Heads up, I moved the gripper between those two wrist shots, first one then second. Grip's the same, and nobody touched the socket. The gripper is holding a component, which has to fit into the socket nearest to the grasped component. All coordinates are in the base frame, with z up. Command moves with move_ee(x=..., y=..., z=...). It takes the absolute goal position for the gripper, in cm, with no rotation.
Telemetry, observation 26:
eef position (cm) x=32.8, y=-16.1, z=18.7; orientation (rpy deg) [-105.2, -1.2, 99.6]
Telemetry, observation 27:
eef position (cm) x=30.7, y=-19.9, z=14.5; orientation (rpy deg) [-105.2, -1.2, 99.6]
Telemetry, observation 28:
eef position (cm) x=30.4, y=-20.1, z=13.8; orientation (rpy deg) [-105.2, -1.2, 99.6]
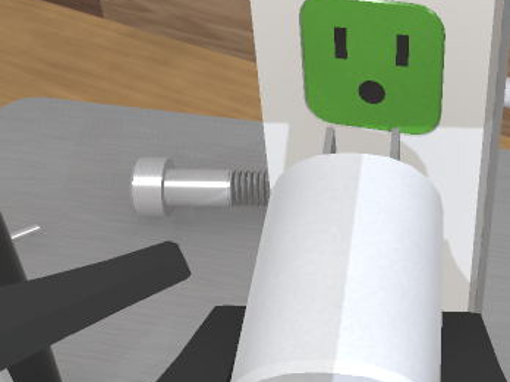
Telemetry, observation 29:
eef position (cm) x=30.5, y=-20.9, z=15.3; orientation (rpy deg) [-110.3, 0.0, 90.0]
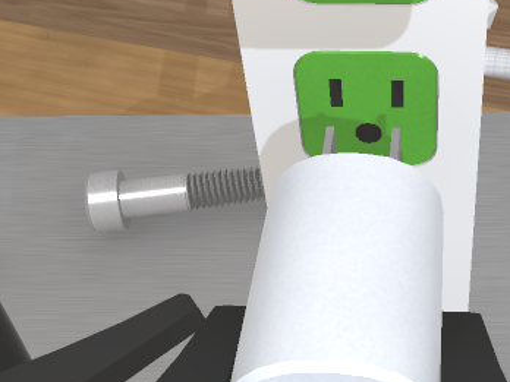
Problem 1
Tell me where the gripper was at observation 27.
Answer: x=30.7, y=-19.9, z=14.5
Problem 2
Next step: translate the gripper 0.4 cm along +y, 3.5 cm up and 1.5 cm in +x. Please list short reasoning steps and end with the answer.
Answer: Now at x=30.5, y=-20.9, z=15.3
Move by x=1.5, y=0.4, z=3.5
x: 30.5 + 1.5 = 32.0
y: -20.9 + 0.4 = -20.5
z: 15.3 + 3.5 = 18.8
Final answer: move_ee(x=32.0, y=-20.5, z=18.8)
